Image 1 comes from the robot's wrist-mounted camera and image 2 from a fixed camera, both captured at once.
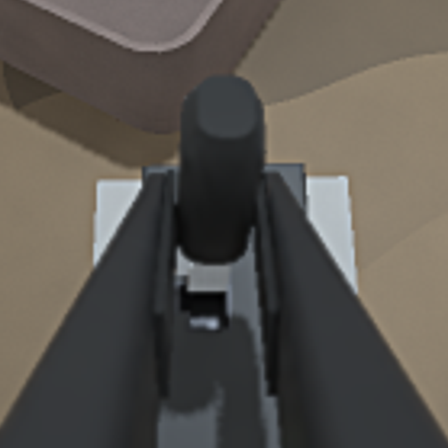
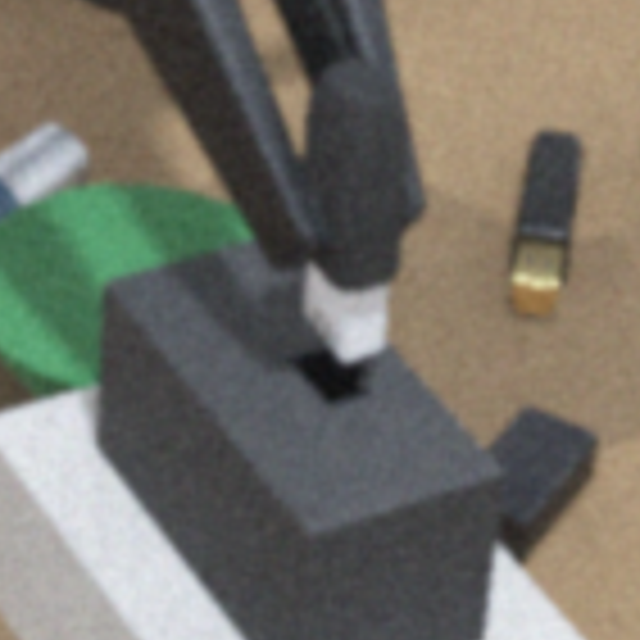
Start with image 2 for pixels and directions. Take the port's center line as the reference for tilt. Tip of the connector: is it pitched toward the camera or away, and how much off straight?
Away, 6°

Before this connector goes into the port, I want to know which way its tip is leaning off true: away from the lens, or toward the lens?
Away from the lens

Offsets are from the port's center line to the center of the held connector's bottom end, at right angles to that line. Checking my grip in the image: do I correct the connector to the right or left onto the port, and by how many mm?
Left, 1.7 mm

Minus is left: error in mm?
1.7 mm

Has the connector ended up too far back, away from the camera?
No

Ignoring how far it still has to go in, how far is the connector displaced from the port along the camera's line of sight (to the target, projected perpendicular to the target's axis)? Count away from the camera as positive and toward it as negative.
-2.4 mm
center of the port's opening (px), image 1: x=208, y=298
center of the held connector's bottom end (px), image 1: x=207, y=263
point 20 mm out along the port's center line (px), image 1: x=207, y=258
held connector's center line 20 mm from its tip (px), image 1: x=213, y=208
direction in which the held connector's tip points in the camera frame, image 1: [-0.06, 0.62, 0.78]
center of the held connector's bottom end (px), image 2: x=344, y=332
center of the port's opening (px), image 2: x=328, y=376
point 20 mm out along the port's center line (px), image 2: x=337, y=270
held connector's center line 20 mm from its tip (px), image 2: x=350, y=232
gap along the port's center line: 10.6 mm
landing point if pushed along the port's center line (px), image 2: x=339, y=387
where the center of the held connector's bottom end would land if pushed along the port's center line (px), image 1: x=207, y=283
